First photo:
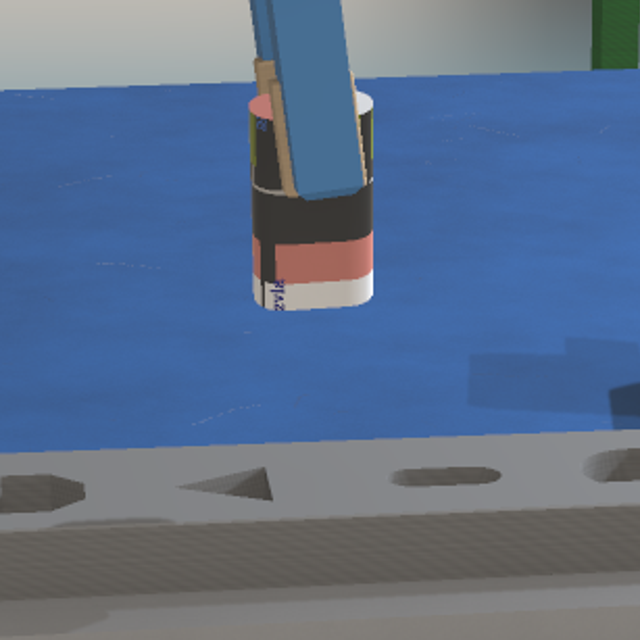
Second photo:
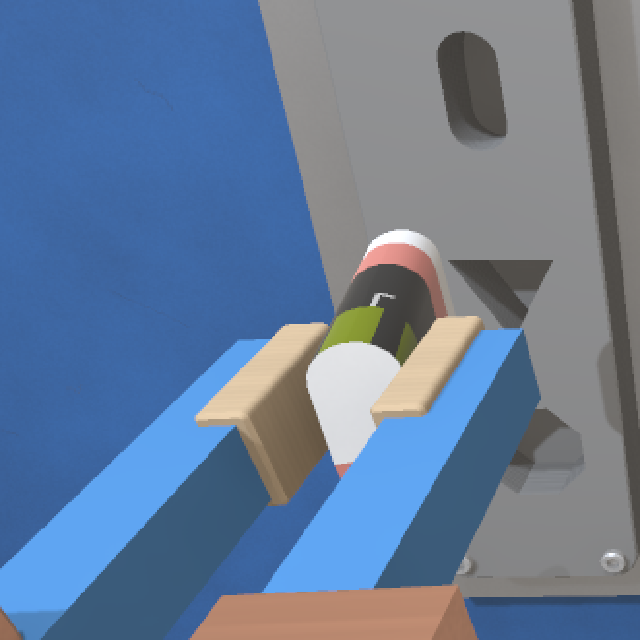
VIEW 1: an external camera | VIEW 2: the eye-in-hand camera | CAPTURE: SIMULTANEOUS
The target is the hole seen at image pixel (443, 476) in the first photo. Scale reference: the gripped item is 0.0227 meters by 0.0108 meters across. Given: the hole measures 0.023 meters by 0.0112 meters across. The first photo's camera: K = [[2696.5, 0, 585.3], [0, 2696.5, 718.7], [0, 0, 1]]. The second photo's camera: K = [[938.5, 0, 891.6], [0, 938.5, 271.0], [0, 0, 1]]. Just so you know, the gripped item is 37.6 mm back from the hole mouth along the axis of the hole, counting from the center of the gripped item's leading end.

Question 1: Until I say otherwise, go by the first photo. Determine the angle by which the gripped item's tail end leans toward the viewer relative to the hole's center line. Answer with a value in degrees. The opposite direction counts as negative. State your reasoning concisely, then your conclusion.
Leading end at (313, 294)
10 mm back along its center line: (312, 247)
If it were straight, that would be at (312, 242)
The difference has a component of 3.4 px toward the viewer
At about 1.27 px/mm, that's 3.4 / 1.27 = 2.7 mm
Its tail end leans asin(2.7 / 10) = 16° that way, so its leading end points away from the viewer
Answer: 16
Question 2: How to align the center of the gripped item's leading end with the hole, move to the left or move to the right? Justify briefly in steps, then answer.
Leading end at (313, 294), hole at (443, 476)
Gap along the axis ≈ 37.6 mm
Pushed straight in, it lands at (317, 482)
Its miss has a component of 126.6 px to the left
Scale that way ≈ 5.1 px/mm
Offset = 126.6 / 5.1 = 24.8 mm
Answer: right
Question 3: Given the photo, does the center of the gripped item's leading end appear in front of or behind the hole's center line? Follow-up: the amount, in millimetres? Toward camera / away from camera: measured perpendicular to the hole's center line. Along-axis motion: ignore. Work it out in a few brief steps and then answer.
The first photo: leading end at (313, 294), hole at (443, 476)
The second photo: leading end at (413, 294), hole at (472, 92)
Let g be the gap along the axis, d the offset away from the first photo's camera, and s the offset to the right in the first photo
s ≈ -24.8 mm
In the first photo it looks 34.5 mm out along the axis: 0.95 g + 0.32 d + 0.01 s = 34.5
In the second photo it looks 26.3 mm out along the axis: 0.42 g + 0.74 d - 0.52 s = 26.3
Solving: g = 37.7 mm, d = -3.3 mm
Answer: in front, 3.3 mm
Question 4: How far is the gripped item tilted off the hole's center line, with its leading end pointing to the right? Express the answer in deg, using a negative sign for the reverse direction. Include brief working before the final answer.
Leading end at (313, 294)
10 mm back along its center line: (312, 247)
If it were straight, that would be at (312, 242)
The difference has a component of 0.8 px to the right
At about 5.33 px/mm, that's 0.8 / 5.33 = 0.2 mm
Its tail end leans asin(0.2 / 10) = 1° that way, so its leading end points to the left
Answer: -1
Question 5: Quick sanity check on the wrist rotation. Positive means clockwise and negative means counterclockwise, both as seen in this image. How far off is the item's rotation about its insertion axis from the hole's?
-3°
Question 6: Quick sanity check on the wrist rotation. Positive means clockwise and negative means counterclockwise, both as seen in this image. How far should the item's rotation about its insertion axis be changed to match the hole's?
3°
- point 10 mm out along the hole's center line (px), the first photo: (443, 427)
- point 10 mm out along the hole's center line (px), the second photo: (451, 104)
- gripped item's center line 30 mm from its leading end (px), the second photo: (381, 384)
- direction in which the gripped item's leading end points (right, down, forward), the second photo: [-0.30, -0.39, 0.87]
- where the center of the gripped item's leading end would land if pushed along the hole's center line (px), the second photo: (494, 216)
